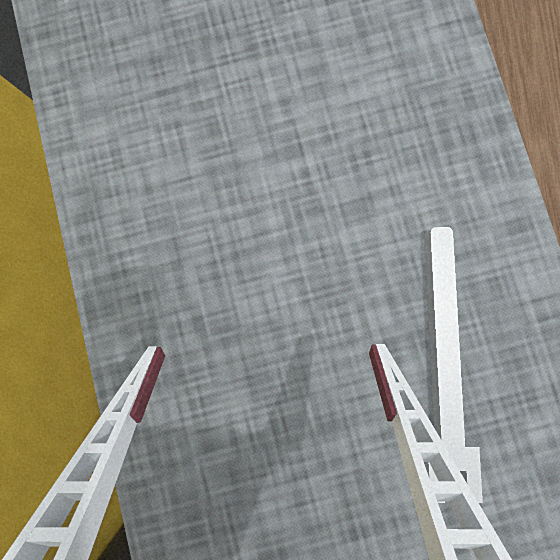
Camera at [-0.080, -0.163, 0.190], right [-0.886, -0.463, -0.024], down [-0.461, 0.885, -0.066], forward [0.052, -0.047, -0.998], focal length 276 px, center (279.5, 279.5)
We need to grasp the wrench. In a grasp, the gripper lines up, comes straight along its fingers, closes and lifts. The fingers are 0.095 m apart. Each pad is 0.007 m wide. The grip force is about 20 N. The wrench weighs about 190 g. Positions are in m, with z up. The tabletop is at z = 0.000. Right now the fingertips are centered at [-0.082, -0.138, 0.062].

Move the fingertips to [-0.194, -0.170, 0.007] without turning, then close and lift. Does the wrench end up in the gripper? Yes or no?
Yes
